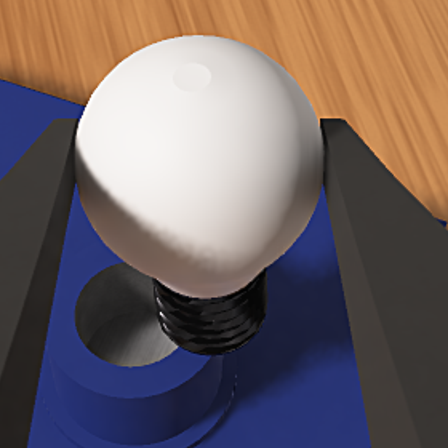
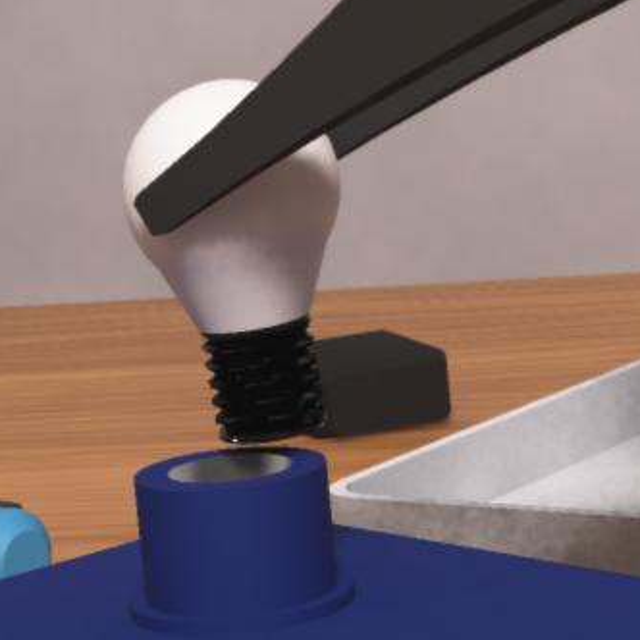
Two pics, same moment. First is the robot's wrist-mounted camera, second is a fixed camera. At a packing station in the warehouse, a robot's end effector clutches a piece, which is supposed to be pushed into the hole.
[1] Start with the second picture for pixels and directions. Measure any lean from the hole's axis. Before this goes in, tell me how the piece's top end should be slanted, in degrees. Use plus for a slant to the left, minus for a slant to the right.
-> -4°

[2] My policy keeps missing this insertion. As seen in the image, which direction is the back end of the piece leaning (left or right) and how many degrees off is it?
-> Left, 4 degrees

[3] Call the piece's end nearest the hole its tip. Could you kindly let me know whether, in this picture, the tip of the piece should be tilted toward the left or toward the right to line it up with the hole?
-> The tip should be tilted toward the left.

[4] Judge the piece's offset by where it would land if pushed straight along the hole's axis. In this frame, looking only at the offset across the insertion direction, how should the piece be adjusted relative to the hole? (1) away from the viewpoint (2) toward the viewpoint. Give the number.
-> 2

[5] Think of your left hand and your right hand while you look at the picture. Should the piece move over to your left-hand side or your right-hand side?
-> It should move over to the left-hand side.

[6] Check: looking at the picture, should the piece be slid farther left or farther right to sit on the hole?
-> Farther left
